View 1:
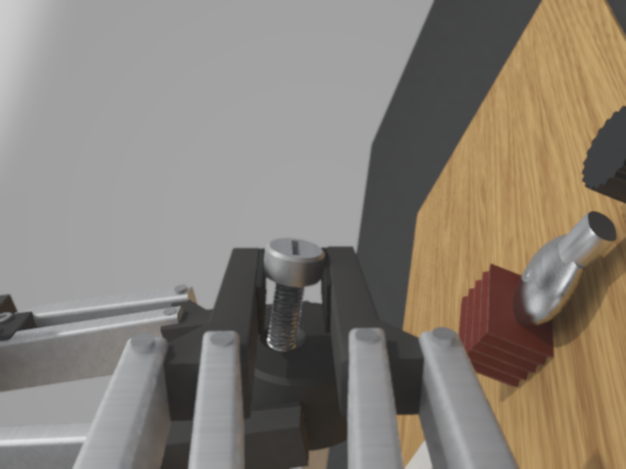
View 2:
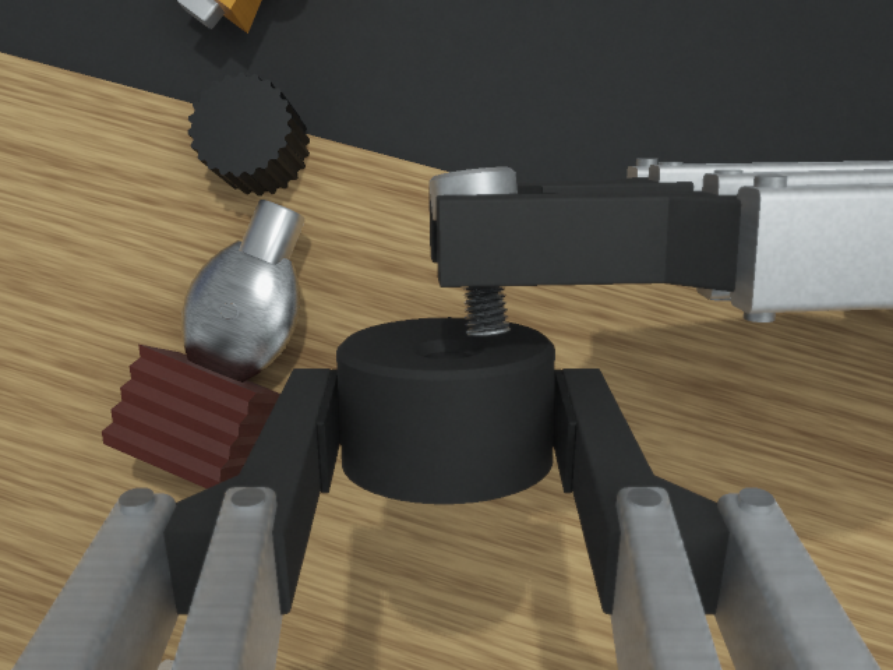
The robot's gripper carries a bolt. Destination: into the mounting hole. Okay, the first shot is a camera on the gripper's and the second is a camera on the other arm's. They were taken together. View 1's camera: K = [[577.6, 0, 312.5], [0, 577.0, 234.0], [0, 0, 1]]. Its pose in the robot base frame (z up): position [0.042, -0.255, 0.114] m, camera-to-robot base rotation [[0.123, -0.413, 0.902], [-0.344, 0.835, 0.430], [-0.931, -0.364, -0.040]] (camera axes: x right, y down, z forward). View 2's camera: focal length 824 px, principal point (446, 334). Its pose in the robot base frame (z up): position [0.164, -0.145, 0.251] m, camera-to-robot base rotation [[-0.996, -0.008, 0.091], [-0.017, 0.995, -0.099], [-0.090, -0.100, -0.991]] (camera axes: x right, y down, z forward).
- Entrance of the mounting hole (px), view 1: (282, 337)
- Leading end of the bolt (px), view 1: (281, 344)
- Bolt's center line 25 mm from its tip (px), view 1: (294, 259)
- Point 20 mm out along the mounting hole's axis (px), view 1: (281, 275)
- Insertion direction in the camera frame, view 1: [0.00, 0.91, 0.42]
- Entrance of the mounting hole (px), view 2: (448, 348)
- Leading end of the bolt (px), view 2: (488, 332)
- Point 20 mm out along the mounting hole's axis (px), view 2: (446, 236)
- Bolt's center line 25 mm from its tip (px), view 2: (473, 191)
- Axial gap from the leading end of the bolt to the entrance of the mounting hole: 2.7 mm
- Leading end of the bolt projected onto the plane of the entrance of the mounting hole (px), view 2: (488, 347)
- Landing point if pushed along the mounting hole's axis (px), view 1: (281, 352)
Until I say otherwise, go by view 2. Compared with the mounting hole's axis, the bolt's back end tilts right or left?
Left
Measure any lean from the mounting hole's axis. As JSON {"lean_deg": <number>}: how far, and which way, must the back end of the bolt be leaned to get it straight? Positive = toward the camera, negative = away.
{"lean_deg": 8}
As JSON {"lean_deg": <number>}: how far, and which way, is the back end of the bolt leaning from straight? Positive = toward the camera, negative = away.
{"lean_deg": -8}
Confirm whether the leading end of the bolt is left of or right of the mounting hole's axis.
Right
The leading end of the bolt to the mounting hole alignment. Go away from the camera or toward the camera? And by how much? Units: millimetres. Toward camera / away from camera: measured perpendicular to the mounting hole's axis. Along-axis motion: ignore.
Toward, 0.5 mm
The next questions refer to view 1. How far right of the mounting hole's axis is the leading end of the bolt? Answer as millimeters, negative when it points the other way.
-0.4
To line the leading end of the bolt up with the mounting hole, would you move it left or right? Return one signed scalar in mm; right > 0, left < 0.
0.4
